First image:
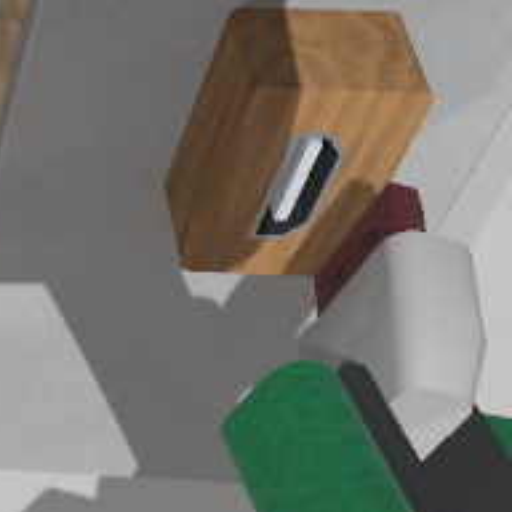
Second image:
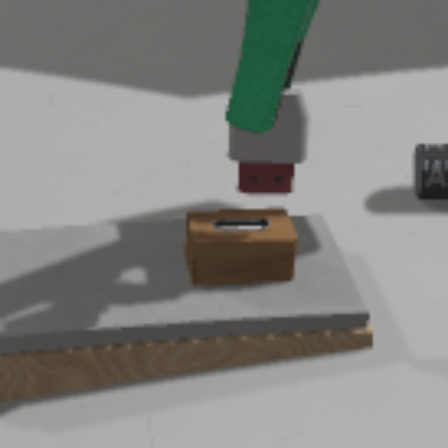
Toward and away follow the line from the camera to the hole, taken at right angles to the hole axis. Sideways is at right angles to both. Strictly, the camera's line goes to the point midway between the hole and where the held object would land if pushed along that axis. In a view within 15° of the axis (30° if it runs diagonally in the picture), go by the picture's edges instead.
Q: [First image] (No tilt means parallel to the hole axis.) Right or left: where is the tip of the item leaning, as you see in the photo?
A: right
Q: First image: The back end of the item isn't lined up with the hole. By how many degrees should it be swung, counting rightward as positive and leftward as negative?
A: +7°
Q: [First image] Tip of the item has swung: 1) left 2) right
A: 2
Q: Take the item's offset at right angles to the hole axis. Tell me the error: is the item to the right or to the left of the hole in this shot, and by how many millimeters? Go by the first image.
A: To the right, 5.1 millimeters
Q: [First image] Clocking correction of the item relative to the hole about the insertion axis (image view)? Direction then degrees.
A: CCW 9 deg
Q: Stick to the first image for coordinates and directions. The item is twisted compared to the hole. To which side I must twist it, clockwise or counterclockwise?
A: Counterclockwise
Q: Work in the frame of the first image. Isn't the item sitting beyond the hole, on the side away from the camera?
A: No
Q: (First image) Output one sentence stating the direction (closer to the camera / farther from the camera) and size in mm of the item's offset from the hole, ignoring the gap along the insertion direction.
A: The item is 2.6 mm closer to the camera.
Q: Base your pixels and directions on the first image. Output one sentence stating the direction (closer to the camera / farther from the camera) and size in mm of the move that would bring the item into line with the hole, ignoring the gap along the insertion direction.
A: Move it 2.6 mm farther from the camera.
